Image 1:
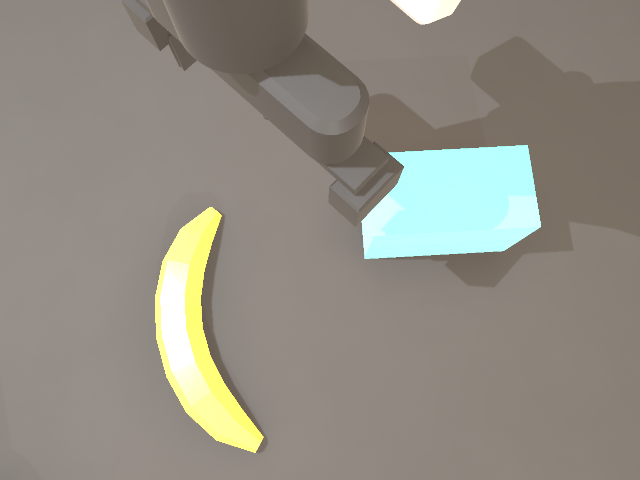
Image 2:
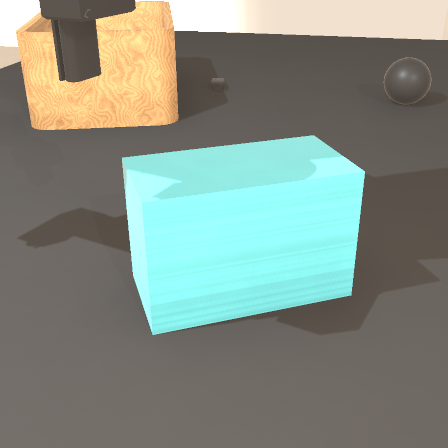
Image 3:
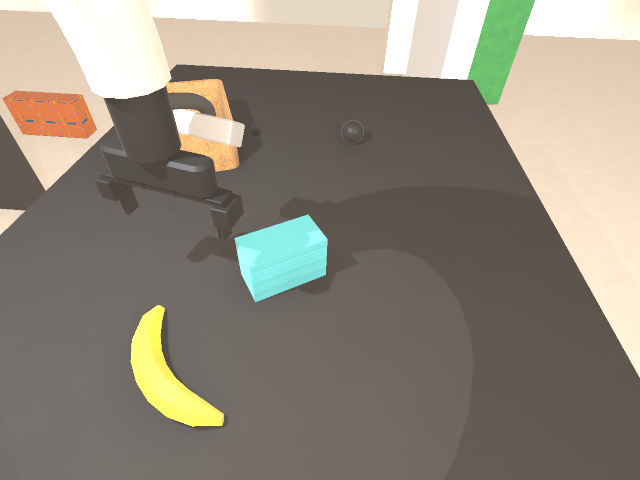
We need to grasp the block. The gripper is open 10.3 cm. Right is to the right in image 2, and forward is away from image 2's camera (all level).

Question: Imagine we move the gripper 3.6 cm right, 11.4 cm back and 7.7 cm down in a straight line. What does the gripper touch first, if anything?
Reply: Nothing
